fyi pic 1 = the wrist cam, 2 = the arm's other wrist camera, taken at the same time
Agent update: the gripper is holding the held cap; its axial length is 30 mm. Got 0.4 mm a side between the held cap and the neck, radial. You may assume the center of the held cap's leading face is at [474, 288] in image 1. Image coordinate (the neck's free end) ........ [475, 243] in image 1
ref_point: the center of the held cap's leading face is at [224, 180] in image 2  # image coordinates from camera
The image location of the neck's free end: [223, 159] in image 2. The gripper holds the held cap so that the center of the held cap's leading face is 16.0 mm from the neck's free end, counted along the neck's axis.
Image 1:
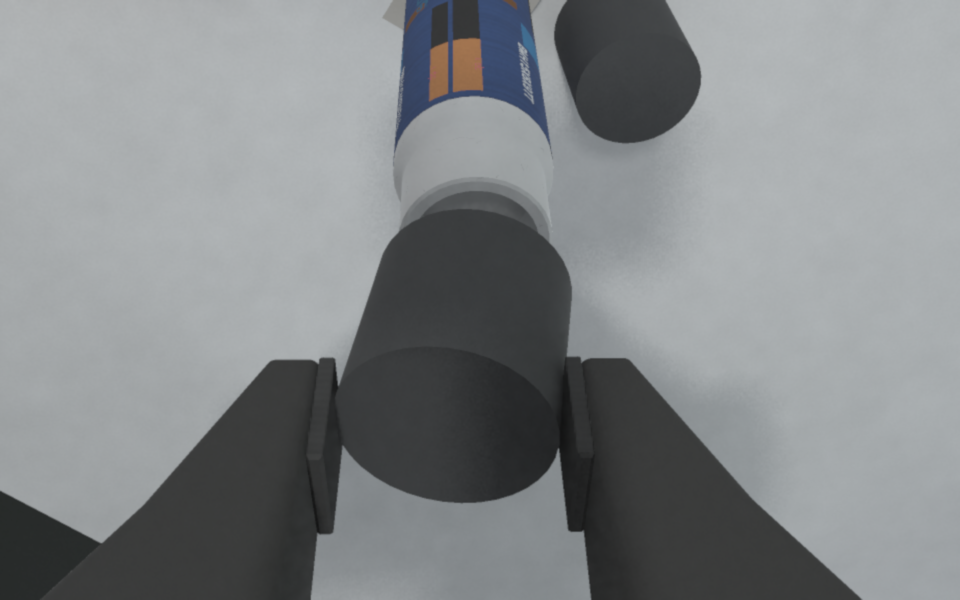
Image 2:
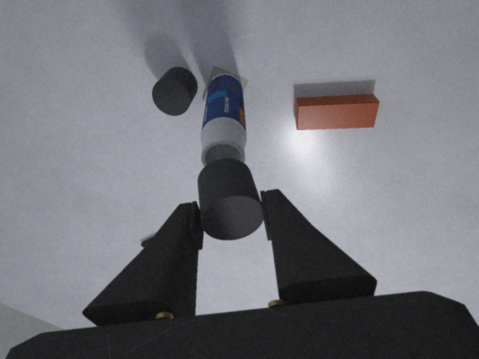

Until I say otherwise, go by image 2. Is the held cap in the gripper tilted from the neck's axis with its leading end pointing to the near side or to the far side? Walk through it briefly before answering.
If it were straight, the held cap would be seen about 41° from end-on
It's seen about 40° from end-on
Its rear end leans 41 - 40 = 1° to the near side, so its leading end points to the far side
So: far side

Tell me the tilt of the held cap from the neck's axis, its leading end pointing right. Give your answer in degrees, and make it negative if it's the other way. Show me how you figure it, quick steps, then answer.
Leading end at [224, 180]
30 mm back along its center line: [233, 219]
If it were straight, that would be at [224, 221]
The difference has a component of 9.2 px right
At about 2.07 px/mm, that's 9.2 / 2.07 = 4.4 mm
Its rear end leans asin(4.4 / 30) = 8° that way, so its leading end points left
So: -8

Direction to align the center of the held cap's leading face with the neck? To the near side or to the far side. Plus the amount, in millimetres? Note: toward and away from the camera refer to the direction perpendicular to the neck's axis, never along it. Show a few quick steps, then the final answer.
Image 2: leading end at [224, 180], neck at [223, 159]
Image 1: leading end at [474, 288], neck at [475, 243]
Let g be the gap along the axis, d the offset away from image 2's camera, and s the offset to the right in image 2
s ≈ 1.4 mm
In image 2 it looks 12.0 mm out along the axis: 0.6 g + 0.8 d - 0.01 s = 12.0
In image 1 it looks 7.1 mm out along the axis: 0.61 g - 0.76 d - 0.23 s = 7.1
Solving: g = 16.0 mm, d = 3.0 mm
So: near side, 3.0 mm

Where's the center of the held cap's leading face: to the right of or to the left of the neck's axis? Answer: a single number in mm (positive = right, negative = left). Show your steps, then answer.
Leading end at [224, 180], neck at [223, 159]
Gap along the axis ≈ 16.0 mm
Pushed straight on, it lands at [225, 163]
Its miss has a component of 2.3 px right
Scale that way ≈ 1.65 px/mm
Offset = 2.3 / 1.65 = 1.4 mm
So: 1.4
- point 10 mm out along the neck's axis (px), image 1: [477, 280]
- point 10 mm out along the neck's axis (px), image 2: [222, 169]
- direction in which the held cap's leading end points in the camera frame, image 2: [-0.17, -0.62, 0.76]
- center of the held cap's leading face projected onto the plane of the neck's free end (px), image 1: [472, 227]
